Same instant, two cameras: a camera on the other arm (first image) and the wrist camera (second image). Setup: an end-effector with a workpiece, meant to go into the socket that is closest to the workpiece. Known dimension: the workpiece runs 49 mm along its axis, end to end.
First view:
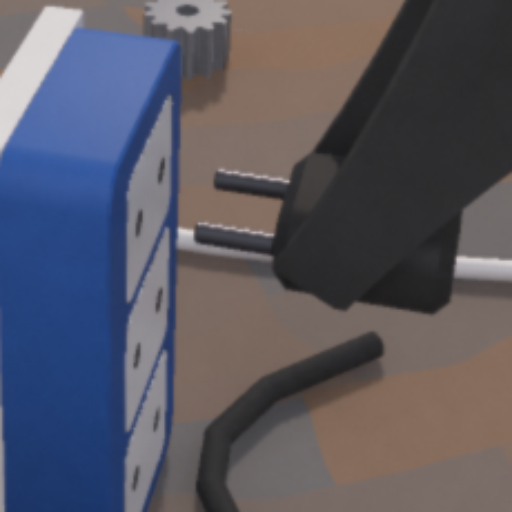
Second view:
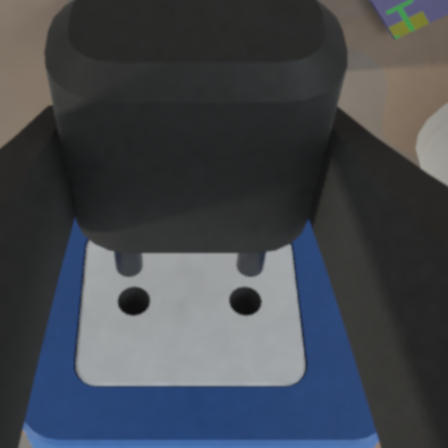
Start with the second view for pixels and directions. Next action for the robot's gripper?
It's lined up and straight, so push it straight in.
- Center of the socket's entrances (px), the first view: (150, 196)
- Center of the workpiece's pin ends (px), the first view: (205, 204)
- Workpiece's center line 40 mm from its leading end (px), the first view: (408, 237)
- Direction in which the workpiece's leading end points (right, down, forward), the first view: [-0.96, -0.12, 0.26]
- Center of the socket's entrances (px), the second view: (189, 301)
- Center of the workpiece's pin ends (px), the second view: (189, 266)
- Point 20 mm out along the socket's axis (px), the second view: (191, 236)
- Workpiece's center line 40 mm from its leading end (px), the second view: (194, 85)
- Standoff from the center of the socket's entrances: 11.3 mm
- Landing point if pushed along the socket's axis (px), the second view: (188, 300)
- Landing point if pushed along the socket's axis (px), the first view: (150, 196)
